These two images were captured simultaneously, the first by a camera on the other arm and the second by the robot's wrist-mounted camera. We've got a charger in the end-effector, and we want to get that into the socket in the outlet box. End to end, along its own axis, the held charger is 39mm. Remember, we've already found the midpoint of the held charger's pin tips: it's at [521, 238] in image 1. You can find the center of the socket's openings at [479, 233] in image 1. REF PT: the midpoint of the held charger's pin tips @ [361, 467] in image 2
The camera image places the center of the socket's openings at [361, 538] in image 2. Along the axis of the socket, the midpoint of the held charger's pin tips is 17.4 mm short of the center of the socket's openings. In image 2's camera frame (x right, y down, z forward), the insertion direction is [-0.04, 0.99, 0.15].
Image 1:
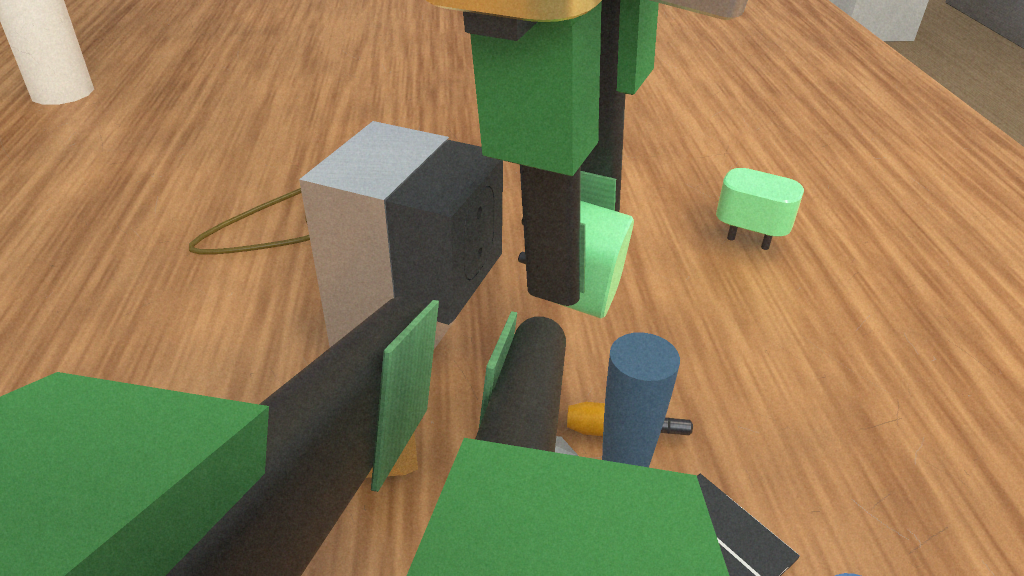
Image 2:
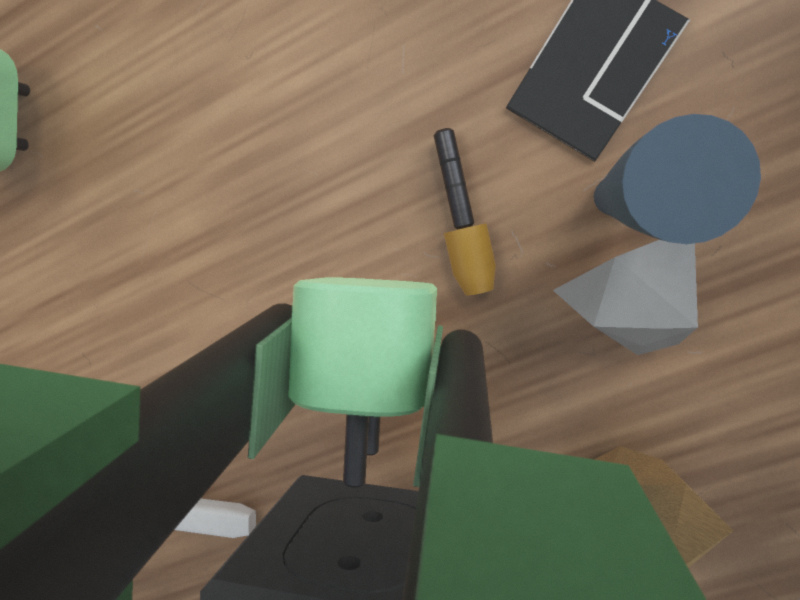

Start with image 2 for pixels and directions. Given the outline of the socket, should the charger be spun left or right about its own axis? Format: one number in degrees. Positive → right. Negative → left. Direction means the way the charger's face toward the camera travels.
-6
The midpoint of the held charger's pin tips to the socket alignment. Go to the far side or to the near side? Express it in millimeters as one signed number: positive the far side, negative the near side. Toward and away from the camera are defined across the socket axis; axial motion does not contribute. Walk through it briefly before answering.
Image 2: leading end at [361, 467], socket at [361, 538]
Image 1: leading end at [521, 238], socket at [479, 233]
Let g be the gap along the axis, d the offset away from image 2's camera, and s the offset to the right in image 2
s ≈ -0.6 mm
In image 2 it looks 13.6 mm out along the axis: 0.86 g + 0.51 d = 13.6
In image 1 it looks -2.1 mm across the axis (down is positive): 0.63 d + 0.78 s = -2.1
Solving: g = 17.4 mm, d = -2.6 mm
Final answer: +2.6
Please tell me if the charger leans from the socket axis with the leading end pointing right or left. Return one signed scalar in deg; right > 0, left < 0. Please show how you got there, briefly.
Leading end at [361, 467]
30 mm back along its center line: [369, 324]
If it were straight, that would be at [367, 325]
The difference has a component of 2.4 px right
At about 4.94 px/mm, that's 2.4 / 4.94 = 0.5 mm
Its rear end leans asin(0.5 / 30) = 1° that way, so its leading end points left
Final answer: -1
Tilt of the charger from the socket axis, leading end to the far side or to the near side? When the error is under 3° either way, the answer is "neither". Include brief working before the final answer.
If it were straight, the charger would be seen about 66° from end-on
It's seen about 70° from end-on
Its rear end leans 70 - 66 = 4° to the far side, so its leading end points to the near side
Final answer: Near side
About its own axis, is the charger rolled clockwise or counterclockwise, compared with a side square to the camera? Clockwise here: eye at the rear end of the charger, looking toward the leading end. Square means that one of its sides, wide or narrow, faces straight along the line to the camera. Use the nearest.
Clockwise
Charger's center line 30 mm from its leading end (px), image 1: [596, 262]
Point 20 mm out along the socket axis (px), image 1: [527, 245]
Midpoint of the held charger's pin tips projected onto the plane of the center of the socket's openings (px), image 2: [359, 544]
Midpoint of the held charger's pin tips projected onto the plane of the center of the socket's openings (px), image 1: [479, 227]
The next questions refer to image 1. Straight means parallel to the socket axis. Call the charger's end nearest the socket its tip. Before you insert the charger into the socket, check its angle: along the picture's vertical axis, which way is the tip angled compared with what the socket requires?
Up
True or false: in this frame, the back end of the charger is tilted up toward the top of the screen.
False
